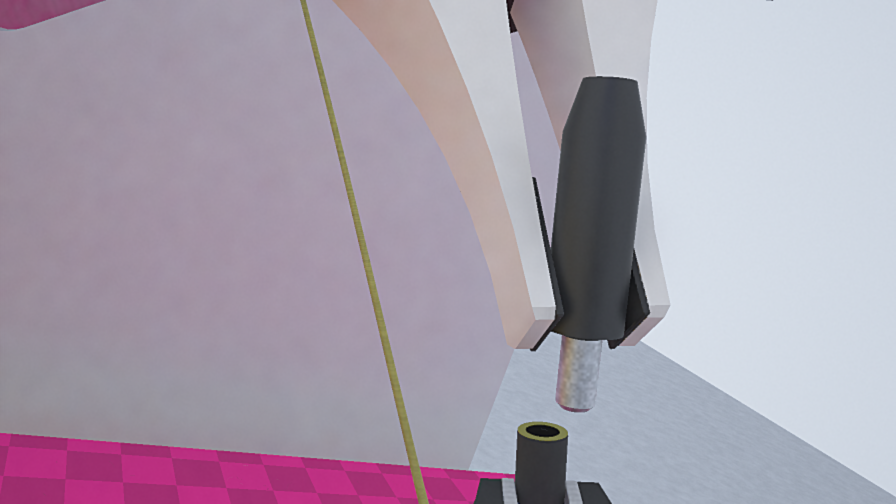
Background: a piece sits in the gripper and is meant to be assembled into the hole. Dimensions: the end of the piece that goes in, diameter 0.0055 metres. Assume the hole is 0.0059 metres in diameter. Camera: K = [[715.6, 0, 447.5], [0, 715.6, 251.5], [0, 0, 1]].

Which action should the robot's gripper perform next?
Tilt the piece's rear end 3° left, pivoting on its tip. Shift the piece 4.6 mm left and 21.9 mm to the far side. Then guide it straight in.
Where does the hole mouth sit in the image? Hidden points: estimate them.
(542, 430)
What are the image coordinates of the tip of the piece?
(574, 407)
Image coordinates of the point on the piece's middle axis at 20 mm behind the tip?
(589, 264)
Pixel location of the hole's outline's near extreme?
(542, 437)
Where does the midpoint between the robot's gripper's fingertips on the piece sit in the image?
(588, 333)
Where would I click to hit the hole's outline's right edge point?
(559, 432)
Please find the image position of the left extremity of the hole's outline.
(525, 429)
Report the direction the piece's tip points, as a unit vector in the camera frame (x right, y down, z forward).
[-0.08, 0.99, 0.12]
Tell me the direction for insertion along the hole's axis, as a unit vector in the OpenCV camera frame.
[-0.03, 0.99, 0.13]
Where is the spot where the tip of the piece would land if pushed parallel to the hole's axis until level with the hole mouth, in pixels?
(569, 491)
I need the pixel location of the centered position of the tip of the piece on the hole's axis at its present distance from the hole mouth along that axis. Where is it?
(546, 362)
